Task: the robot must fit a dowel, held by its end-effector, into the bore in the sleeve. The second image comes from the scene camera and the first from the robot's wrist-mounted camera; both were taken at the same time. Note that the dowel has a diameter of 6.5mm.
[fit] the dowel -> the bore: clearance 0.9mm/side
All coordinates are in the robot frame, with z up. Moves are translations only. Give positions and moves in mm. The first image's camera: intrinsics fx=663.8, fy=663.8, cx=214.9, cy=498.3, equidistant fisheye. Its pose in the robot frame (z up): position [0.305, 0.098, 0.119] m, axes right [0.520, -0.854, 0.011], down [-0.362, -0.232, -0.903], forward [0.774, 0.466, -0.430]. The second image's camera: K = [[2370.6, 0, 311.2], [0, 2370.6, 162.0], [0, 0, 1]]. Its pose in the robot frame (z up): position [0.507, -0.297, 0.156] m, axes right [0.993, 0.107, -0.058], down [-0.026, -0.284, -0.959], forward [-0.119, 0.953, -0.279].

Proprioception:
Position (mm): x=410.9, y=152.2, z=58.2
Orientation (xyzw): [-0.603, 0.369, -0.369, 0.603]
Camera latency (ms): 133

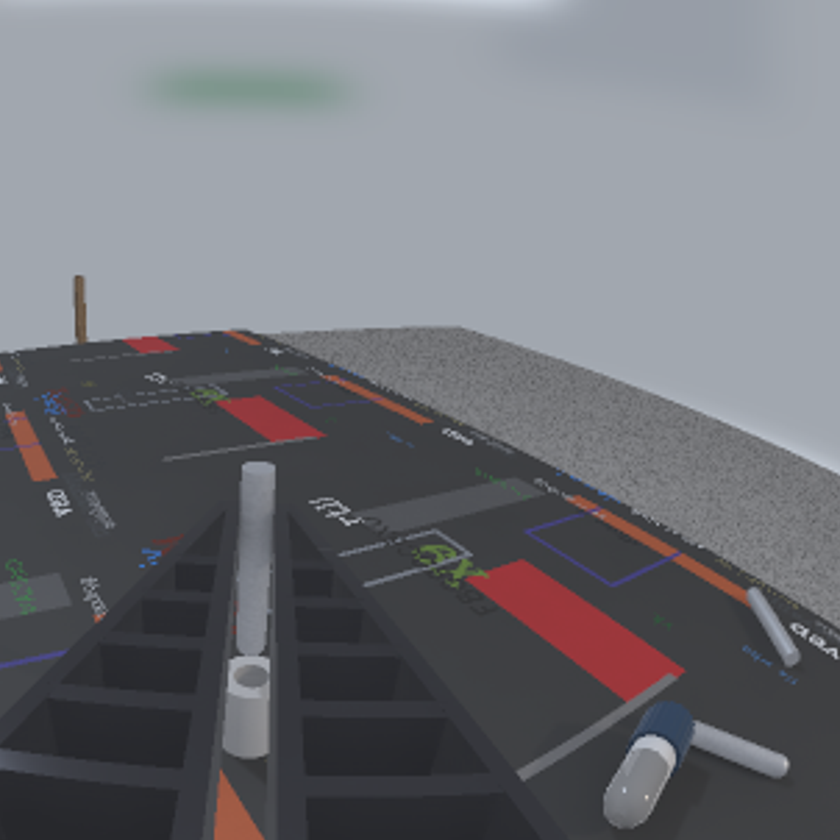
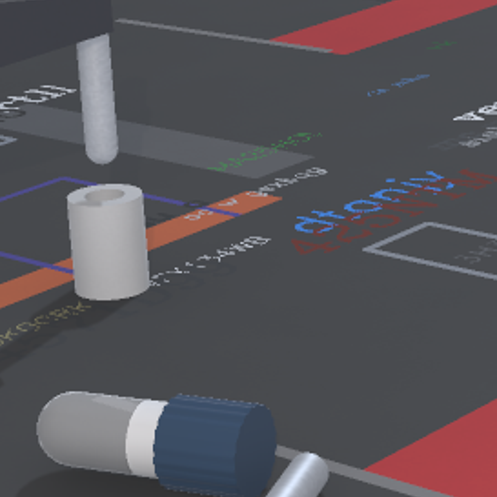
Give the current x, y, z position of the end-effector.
x=410.9, y=152.2, z=58.2
